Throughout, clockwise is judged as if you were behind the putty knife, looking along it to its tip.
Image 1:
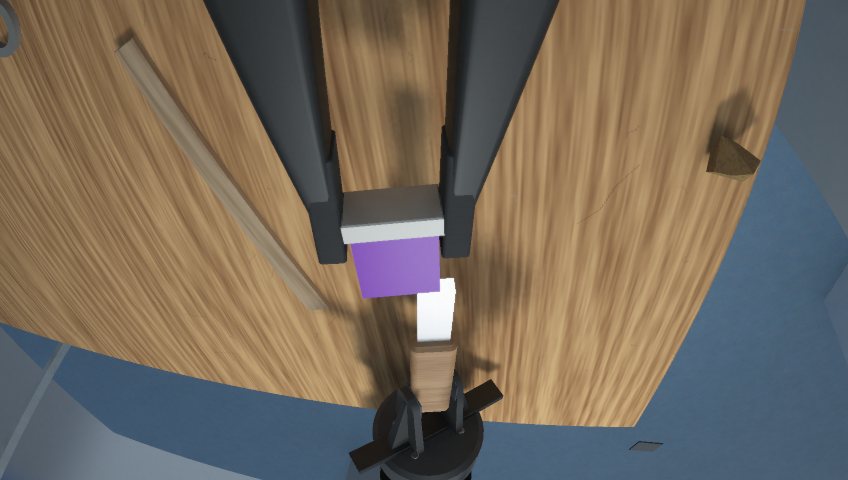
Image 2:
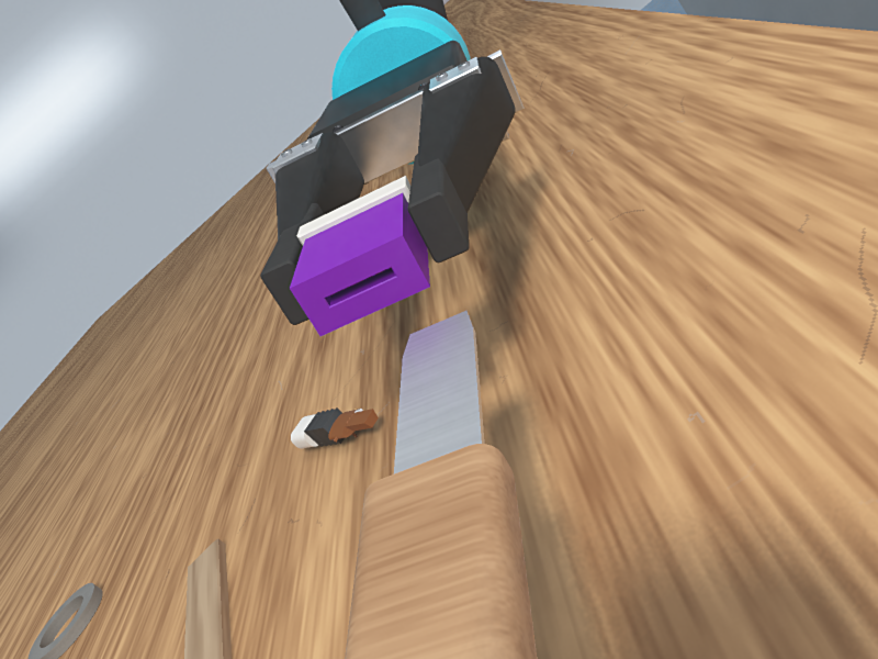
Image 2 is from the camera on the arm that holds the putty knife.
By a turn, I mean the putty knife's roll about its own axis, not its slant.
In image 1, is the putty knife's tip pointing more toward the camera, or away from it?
toward
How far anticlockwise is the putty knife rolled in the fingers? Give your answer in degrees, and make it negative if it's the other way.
26
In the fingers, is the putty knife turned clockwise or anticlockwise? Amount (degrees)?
26 degrees anticlockwise
